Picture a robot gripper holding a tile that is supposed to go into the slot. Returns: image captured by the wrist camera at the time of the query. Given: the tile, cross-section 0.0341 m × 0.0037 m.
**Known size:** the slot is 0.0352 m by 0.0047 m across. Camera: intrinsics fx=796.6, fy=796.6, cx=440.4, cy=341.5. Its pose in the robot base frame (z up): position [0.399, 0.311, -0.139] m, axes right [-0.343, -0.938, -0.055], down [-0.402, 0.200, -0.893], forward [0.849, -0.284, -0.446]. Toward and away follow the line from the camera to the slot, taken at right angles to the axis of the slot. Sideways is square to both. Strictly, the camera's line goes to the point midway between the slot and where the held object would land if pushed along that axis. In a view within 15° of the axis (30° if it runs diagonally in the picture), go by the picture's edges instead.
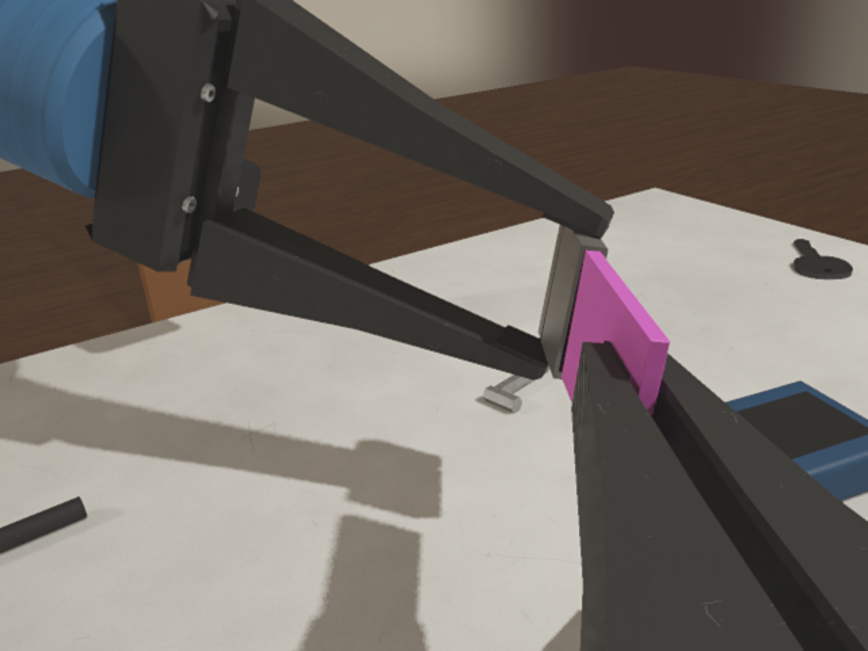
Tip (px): (580, 316)
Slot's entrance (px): (579, 315)
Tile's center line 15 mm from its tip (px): (592, 339)
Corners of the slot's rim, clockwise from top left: (584, 250), (603, 252), (574, 377), (557, 375)
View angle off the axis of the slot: 25°
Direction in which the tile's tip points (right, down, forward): [-0.03, -0.39, 0.92]
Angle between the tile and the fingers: 0°
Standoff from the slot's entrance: 6.9 mm
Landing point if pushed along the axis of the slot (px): (575, 306)
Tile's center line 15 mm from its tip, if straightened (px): (591, 341)

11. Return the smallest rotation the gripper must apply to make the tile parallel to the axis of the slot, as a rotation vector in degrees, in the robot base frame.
[-1, -1, -1]

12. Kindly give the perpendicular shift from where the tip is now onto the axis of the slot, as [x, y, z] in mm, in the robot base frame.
[-0.5, -1.0, -2.7]

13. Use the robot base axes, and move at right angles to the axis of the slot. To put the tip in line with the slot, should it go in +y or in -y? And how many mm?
-y, 1.0 mm

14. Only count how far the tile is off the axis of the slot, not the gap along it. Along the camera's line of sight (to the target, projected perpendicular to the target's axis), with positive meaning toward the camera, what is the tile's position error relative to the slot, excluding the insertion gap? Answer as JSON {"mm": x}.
{"mm": 2.9}

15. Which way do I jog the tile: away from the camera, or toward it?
away

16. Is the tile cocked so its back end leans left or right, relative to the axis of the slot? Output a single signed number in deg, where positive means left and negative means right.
-1
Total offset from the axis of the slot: 2.9 mm
